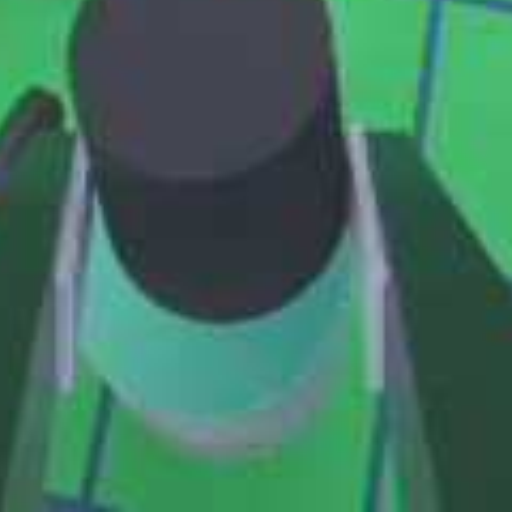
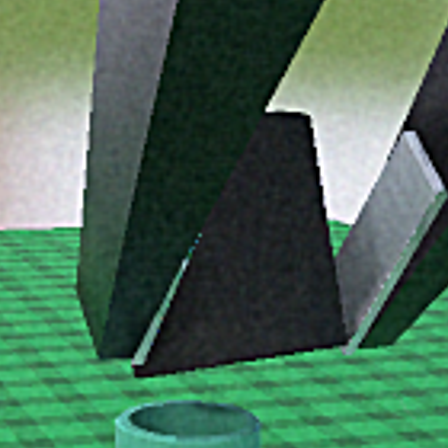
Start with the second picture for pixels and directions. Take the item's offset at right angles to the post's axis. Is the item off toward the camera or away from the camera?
toward the camera

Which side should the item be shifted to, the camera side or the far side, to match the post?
The far side, 0.8 mm.

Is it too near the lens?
Yes

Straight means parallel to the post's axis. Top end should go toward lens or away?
toward

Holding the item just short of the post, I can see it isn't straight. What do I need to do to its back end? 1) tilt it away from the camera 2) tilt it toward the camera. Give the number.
2

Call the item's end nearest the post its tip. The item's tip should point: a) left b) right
a

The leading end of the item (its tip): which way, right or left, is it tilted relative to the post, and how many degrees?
Right, 11°

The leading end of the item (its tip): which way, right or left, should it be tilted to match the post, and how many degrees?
Left, 11°

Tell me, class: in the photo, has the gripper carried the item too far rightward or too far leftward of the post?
It has carried it too far rightward.

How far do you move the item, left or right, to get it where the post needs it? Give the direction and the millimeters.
4.3 mm left

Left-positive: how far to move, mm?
4.3 mm
